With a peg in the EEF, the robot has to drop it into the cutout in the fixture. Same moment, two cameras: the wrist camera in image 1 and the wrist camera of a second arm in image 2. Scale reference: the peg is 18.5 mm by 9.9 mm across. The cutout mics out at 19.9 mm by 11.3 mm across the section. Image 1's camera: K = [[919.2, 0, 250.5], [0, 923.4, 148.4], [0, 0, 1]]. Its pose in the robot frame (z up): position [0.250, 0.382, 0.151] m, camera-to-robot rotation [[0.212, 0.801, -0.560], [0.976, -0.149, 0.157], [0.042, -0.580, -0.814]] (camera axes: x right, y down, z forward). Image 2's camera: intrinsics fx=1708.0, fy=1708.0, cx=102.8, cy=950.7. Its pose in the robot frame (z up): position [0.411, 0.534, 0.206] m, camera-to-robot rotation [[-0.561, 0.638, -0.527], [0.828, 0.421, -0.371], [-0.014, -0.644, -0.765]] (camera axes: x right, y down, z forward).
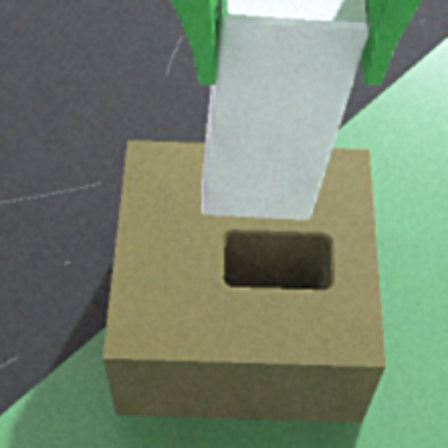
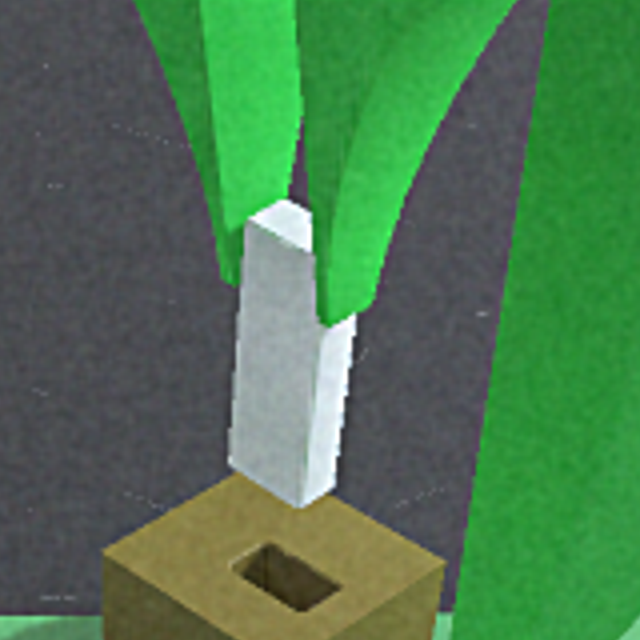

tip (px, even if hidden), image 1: (256, 193)
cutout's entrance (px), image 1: (277, 260)
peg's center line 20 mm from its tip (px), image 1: (269, 126)
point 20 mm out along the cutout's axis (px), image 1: (285, 202)
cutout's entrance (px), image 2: (284, 576)
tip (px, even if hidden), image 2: (280, 477)
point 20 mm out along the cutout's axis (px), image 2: (291, 487)
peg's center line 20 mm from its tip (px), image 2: (289, 385)
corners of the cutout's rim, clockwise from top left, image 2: (226, 565), (267, 540), (342, 586), (302, 612)
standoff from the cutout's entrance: 18.5 mm
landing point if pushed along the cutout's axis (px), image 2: (274, 559)
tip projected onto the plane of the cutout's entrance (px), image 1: (251, 247)
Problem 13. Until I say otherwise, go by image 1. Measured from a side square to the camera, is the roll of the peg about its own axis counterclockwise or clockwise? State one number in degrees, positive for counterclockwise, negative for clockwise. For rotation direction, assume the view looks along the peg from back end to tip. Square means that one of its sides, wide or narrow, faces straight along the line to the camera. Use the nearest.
+10
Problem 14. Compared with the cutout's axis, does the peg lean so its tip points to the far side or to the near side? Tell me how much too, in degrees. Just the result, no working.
far side, 2°
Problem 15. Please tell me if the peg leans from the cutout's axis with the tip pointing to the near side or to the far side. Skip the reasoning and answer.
far side
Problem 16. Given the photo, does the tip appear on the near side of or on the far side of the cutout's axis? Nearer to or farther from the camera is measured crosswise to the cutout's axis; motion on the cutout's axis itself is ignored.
far side
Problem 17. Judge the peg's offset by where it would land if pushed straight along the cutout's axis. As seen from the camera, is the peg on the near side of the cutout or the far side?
far
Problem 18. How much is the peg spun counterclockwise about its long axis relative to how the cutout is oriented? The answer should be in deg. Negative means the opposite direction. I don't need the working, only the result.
+1
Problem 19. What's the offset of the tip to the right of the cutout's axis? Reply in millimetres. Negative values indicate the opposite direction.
-5.1
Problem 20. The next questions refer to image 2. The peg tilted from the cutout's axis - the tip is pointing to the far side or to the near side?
far side
